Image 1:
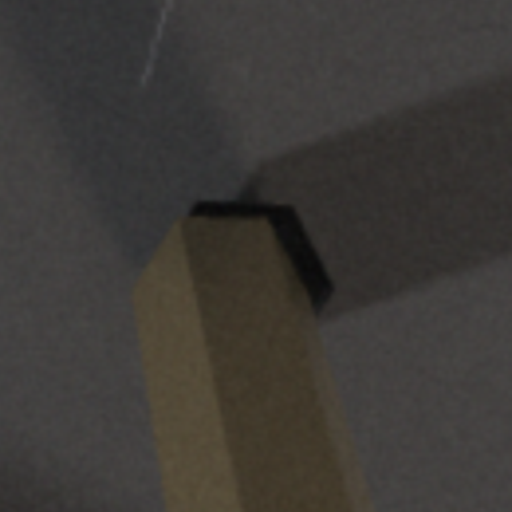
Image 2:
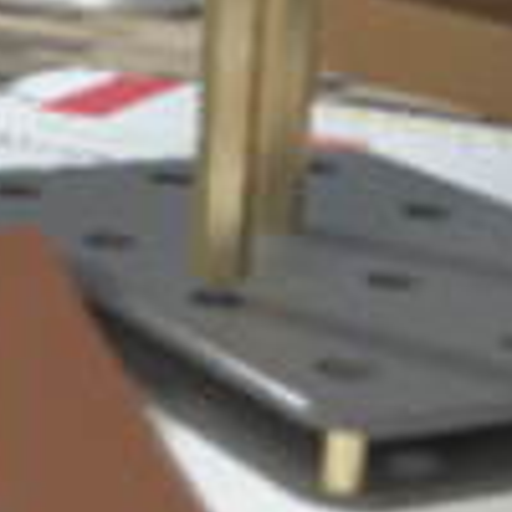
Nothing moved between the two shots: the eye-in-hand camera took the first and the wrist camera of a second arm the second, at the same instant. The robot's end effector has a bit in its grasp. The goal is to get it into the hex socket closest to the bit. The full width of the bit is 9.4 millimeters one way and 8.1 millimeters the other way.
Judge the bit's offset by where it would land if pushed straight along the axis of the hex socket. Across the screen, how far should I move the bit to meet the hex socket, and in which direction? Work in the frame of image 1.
1.2 mm to the right

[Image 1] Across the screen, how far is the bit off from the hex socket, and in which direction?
1.2 mm to the left

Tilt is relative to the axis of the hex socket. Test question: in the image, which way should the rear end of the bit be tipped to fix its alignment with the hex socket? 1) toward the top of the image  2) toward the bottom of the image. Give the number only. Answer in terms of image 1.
1

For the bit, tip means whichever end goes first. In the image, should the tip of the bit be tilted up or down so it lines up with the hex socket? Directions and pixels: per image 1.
down

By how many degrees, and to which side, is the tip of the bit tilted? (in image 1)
3.1° to the left

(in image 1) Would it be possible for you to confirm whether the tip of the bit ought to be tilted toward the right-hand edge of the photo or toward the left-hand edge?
It ought to be tilted toward the right-hand edge.
